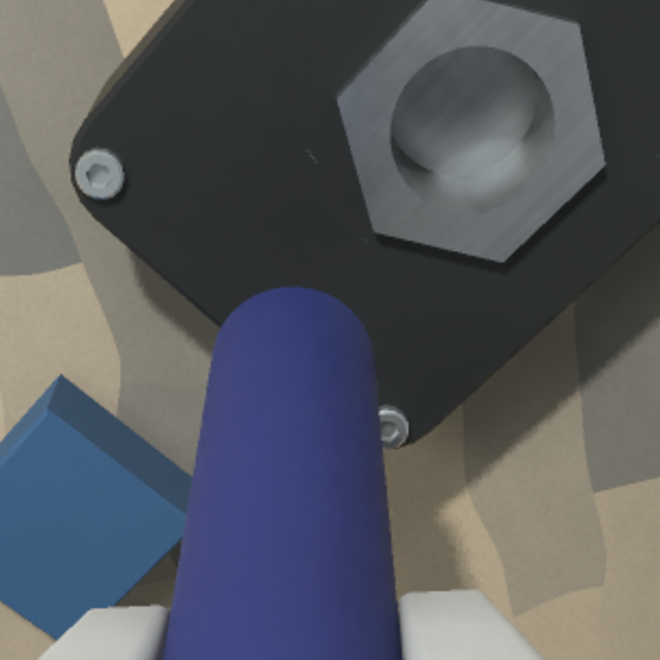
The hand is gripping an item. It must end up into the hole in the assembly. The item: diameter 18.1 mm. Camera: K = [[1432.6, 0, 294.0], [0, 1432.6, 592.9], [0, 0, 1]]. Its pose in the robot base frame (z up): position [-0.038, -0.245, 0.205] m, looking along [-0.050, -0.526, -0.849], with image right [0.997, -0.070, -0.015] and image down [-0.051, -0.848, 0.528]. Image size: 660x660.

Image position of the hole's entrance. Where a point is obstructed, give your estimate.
(472, 132)

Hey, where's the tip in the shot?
(293, 365)

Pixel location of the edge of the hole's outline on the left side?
(390, 144)

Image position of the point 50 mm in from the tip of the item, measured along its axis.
(285, 601)

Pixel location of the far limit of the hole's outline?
(479, 212)

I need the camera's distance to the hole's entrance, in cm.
18.5 cm

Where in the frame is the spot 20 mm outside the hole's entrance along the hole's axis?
(488, 178)

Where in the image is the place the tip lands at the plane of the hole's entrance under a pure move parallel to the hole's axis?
(296, 273)

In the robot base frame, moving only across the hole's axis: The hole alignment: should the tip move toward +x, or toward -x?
+x

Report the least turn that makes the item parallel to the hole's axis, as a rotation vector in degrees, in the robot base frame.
[1, 0, 0]

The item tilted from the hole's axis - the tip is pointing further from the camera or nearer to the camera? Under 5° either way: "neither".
neither

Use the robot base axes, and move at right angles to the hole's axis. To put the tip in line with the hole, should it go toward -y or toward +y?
+y

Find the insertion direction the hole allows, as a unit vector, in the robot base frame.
[0.00, 0.00, -1.00]

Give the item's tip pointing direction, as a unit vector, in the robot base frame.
[0.00, -0.01, -1.00]

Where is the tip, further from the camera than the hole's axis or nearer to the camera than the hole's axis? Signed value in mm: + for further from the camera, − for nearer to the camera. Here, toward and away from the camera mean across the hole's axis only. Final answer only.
14.4

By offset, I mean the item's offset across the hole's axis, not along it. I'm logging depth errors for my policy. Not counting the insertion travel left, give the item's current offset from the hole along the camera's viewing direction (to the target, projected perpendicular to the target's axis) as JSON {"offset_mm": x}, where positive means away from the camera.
{"offset_mm": 14.4}
